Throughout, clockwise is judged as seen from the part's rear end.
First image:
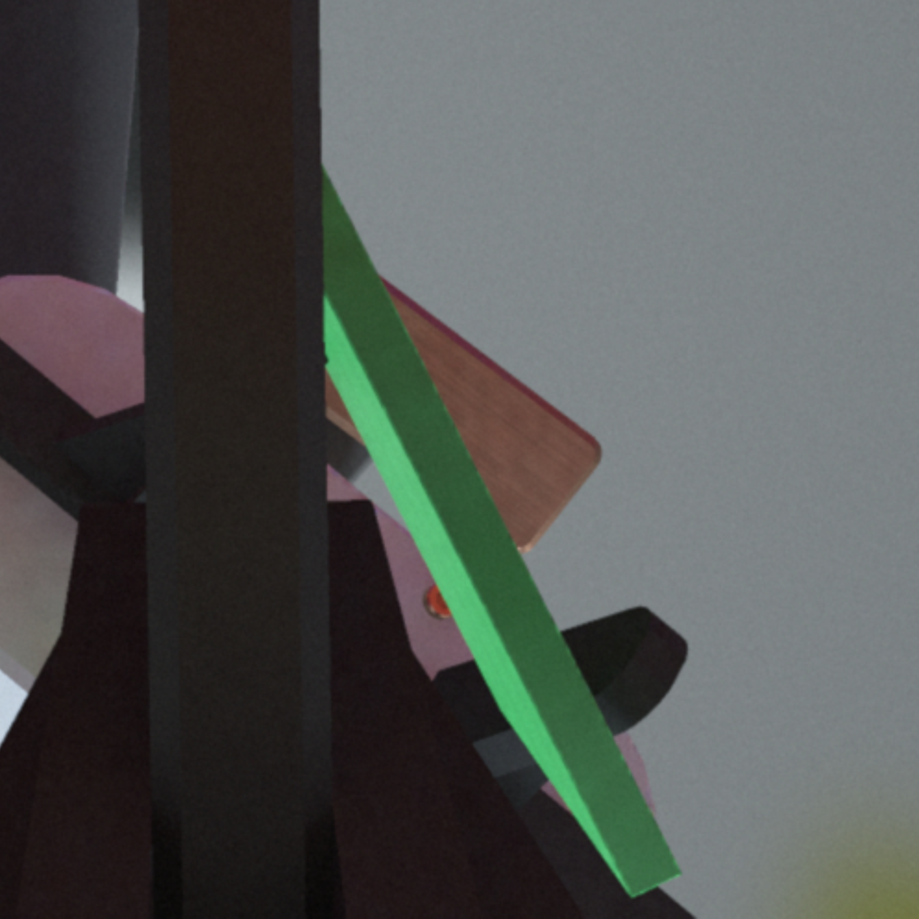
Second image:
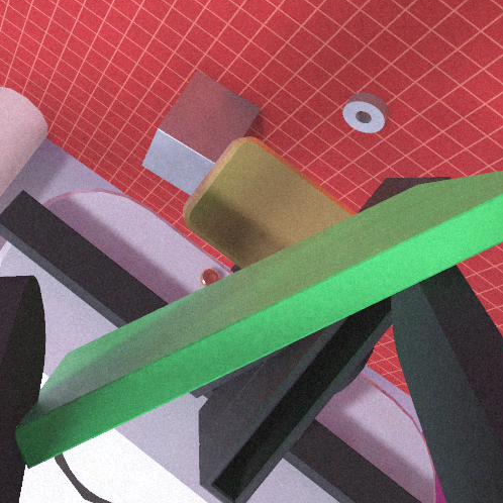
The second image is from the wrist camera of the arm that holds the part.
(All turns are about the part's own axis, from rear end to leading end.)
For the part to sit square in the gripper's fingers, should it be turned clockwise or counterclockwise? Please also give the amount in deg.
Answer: clockwise, 23 degrees
